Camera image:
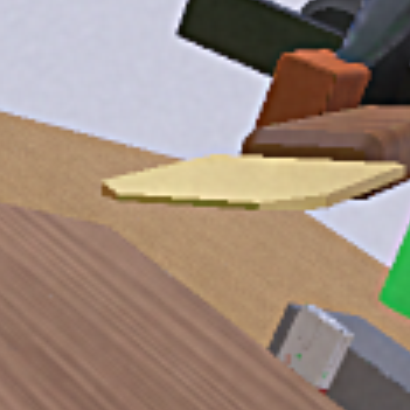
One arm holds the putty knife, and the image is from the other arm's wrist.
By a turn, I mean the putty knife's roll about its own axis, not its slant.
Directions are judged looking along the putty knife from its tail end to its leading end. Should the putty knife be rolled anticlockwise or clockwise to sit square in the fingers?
Anticlockwise

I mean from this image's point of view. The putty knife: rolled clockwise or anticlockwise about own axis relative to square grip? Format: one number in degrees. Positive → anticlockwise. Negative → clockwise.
20
